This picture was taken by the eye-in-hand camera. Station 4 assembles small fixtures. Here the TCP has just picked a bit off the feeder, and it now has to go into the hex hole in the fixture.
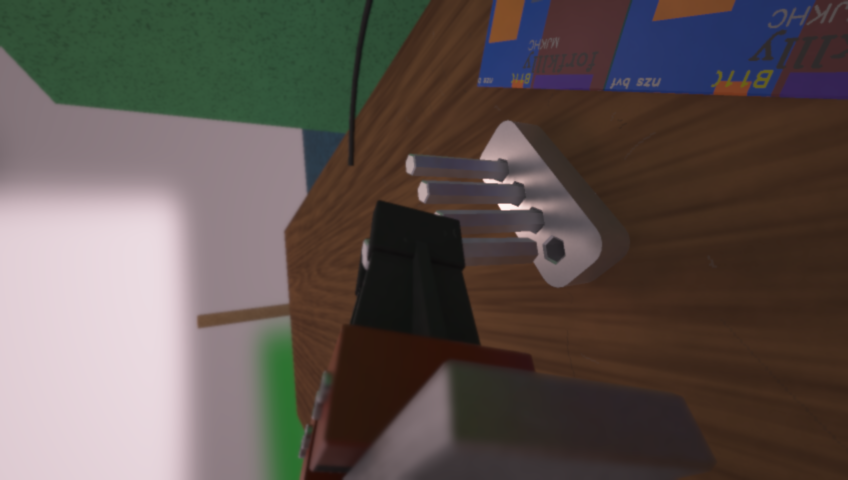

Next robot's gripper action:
Tilt the bit's rear end 2.8° toward the bottom of the picture and 8.1° toward the viewer, pivoting on its leading end. Turn it 3.2° clockwise, as seen from its rear end. Shift the bit 7 mm away from the viewer. Then guide it straight in.
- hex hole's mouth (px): [553, 249]
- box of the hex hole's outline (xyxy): [544, 237, 563, 261]
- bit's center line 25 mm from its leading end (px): [464, 252]
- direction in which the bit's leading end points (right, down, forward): [0.94, -0.01, 0.34]
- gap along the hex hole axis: 19 mm
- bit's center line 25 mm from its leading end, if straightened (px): [470, 255]
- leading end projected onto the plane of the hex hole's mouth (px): [569, 247]
